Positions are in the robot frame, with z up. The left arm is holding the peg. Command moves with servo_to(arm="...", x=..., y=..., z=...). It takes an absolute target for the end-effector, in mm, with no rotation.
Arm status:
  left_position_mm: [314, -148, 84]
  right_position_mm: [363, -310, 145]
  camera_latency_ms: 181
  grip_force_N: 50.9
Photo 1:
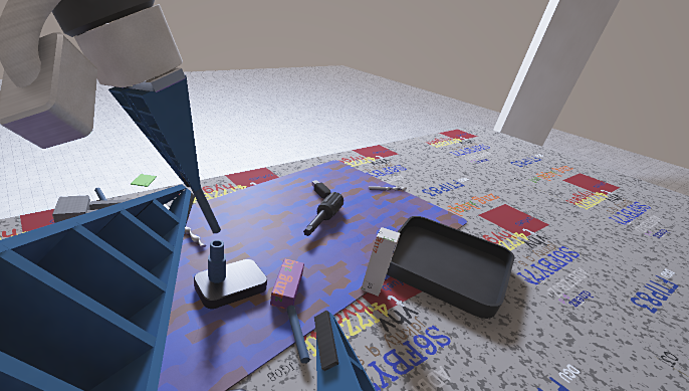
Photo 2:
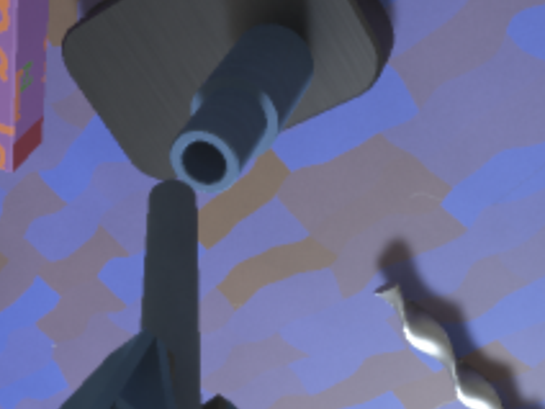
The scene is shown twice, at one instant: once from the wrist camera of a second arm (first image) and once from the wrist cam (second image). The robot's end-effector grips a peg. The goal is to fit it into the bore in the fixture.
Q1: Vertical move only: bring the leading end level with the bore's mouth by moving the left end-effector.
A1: servo_to(arm="left", x=314, y=-148, z=70)

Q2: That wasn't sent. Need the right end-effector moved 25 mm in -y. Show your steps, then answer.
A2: Now at [363, -310, 145]
Move by [0, -25, 0]
x: 363 + 0 = 363
y: -310 - 25 = -335
z: 145 + 0 = 145
Final answer: servo_to(arm="right", x=363, y=-335, z=145)

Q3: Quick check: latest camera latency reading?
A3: 181 ms
